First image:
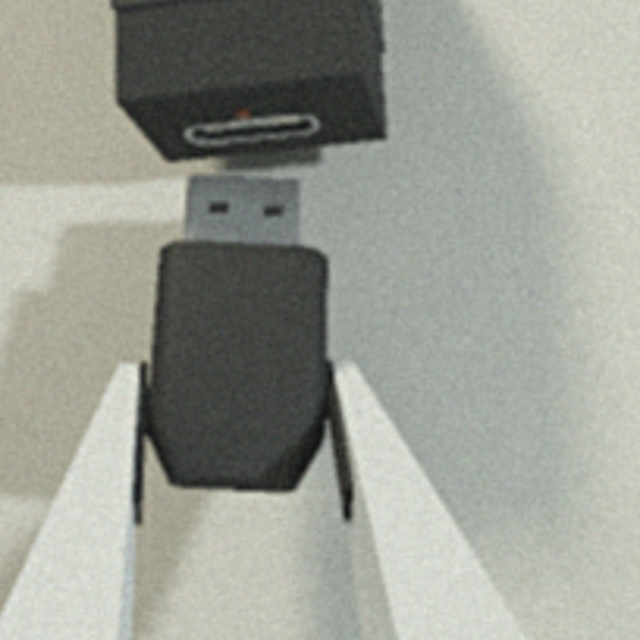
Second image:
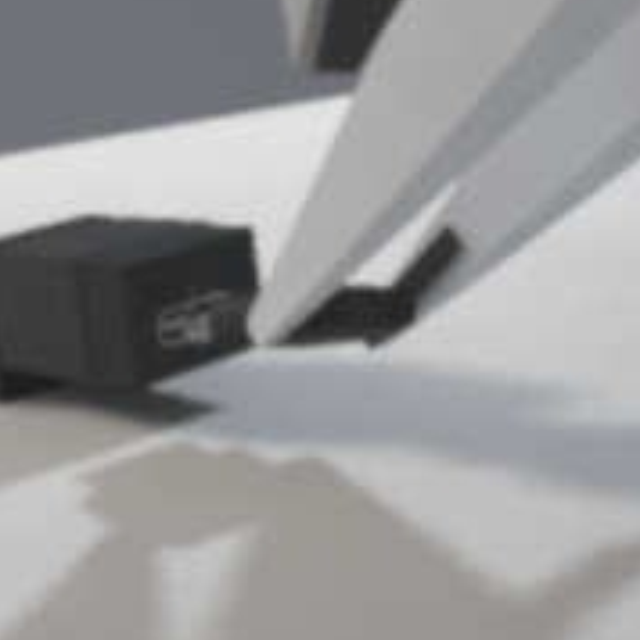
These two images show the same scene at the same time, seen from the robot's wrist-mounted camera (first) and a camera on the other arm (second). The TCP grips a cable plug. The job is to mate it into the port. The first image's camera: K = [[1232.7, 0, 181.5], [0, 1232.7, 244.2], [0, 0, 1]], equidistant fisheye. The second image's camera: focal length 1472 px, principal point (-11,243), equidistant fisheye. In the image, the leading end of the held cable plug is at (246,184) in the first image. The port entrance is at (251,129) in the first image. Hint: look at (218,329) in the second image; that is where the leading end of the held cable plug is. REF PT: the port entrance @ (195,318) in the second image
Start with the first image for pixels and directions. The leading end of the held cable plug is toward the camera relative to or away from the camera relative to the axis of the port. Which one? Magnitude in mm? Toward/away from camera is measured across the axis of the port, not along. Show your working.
The first image: tip at (246,184), port at (251,129)
The second image: tip at (218,329), port at (195,318)
Let g be the gap along the axis, d the offset away from the first image's camera, and s the offset to the right in the first image
s ≈ -0.9 mm
In the first image it looks 7.0 mm out along the axis: 0.93 g + 0.38 d = 7.0
In the second image it looks 1.4 mm across the axis (down is positive): 0.99 d - 0.13 s = 1.4
Solving: g = 7.0 mm, d = 1.3 mm
Answer: 1.3 mm away
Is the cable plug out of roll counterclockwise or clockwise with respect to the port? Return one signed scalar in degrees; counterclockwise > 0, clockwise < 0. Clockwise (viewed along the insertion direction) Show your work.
Across its tip, its midline runs from (186,181) to (306,187)
Matched to the port, that would run from (188,189) to (306,179)
So it's rolled about 15° clockwise
Answer: -15
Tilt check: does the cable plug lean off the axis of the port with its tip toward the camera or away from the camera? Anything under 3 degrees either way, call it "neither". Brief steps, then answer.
If it were straight, the cable plug would be seen about 70° from end-on
It's seen about 60° from end-on
Its back end leans 70 - 60 = 10° toward the camera, so its tip points away from the camera
Answer: Away
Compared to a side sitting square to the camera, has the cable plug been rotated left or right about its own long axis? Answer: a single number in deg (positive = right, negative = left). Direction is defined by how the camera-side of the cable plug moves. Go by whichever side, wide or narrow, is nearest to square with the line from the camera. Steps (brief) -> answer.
Across its tip, its midline runs from (186,181) to (306,187)
Square to the camera, that would run from (186,181) to (307,187)
So it's rolled about 1° right
Answer: 1
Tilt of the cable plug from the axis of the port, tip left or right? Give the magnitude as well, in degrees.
3 degrees right
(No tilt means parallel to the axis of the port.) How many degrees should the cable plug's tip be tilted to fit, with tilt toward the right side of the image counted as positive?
-3°
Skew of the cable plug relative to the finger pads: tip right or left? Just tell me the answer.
Right
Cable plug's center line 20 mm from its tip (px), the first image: (240,326)
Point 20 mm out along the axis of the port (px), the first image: (255,278)
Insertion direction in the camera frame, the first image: [-0.01, -0.96, 0.29]
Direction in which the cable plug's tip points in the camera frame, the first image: [0.06, -0.89, 0.45]
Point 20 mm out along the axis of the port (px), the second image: (274,329)
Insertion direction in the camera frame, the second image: [-0.54, -0.05, 0.84]
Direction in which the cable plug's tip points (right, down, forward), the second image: [-0.49, 0.13, 0.86]
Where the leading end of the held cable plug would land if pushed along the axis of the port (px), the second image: (191,326)
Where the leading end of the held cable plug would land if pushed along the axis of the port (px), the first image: (245,133)
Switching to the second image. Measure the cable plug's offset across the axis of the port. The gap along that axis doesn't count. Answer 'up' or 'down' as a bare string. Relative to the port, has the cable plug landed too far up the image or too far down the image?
down
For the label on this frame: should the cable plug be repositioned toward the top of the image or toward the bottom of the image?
Top
